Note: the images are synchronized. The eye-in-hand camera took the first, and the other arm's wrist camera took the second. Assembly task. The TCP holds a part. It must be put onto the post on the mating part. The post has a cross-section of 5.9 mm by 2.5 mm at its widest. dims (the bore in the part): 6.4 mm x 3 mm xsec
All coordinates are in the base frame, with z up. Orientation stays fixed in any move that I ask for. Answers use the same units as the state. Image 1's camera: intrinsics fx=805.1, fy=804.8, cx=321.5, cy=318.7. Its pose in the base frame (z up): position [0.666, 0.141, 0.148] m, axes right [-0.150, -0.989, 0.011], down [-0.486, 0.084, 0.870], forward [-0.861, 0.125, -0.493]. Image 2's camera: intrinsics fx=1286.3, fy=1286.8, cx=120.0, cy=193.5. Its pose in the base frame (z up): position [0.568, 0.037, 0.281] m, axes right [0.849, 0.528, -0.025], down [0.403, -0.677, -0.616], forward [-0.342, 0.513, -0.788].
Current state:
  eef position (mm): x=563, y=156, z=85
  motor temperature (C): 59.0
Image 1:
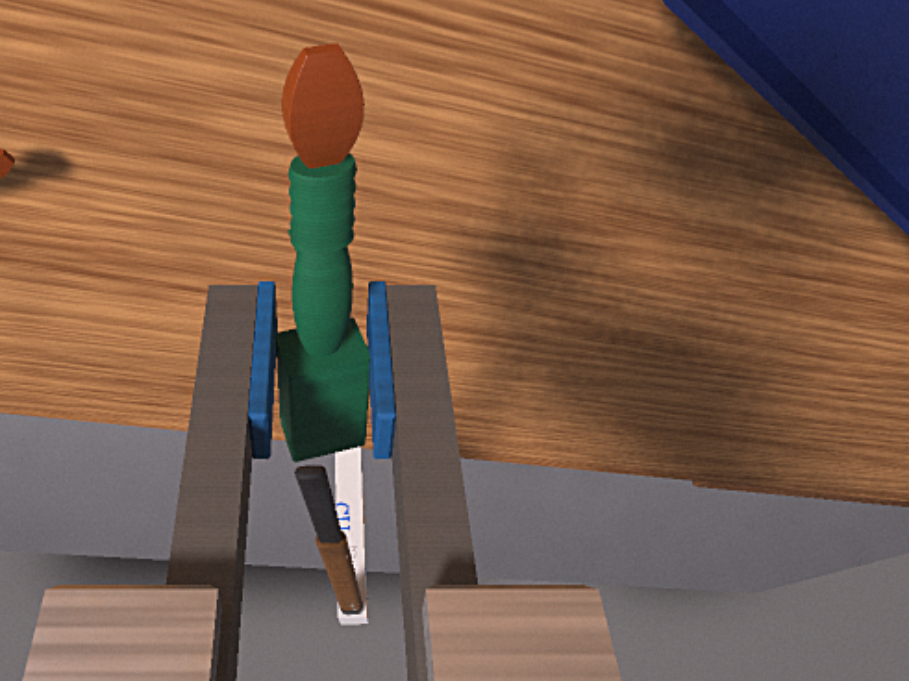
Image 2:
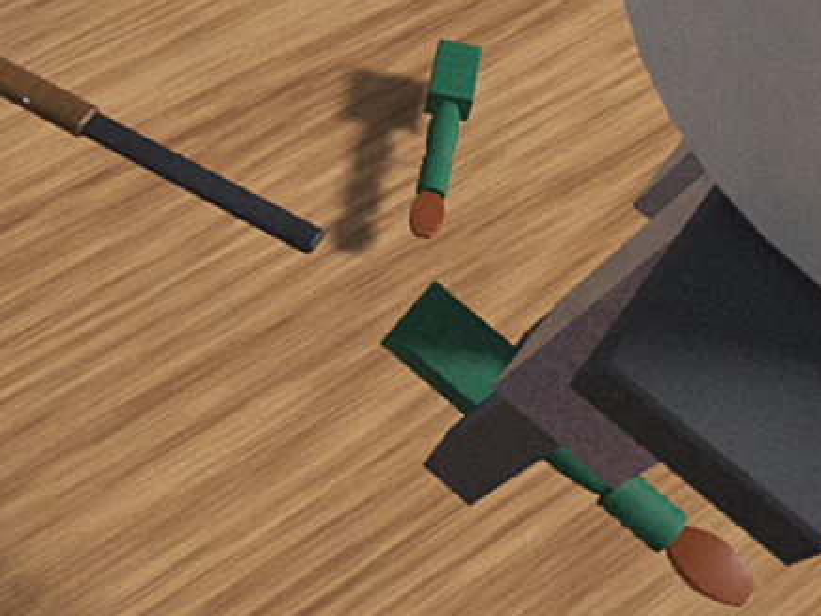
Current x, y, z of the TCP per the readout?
x=563, y=156, z=85
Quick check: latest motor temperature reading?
59.0 C
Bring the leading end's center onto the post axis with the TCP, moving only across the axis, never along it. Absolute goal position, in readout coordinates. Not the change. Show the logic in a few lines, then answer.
Now at x=563, y=156, z=85
Move by x=0, y=4, z=0
x: 563 + 0 = 563
y: 156 + 4 = 160
z: 85 + 0 = 85
So: x=563, y=160, z=85
